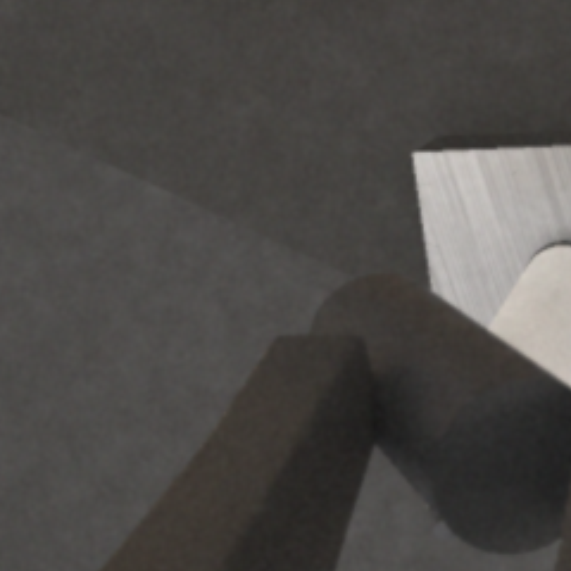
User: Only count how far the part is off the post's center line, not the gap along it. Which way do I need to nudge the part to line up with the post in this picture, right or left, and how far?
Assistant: Right, 0.6 mm
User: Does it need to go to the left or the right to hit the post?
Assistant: right
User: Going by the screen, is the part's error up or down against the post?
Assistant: The error is up on the screen.
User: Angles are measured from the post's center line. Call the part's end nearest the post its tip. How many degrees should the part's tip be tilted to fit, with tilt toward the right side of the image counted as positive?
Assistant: 29°
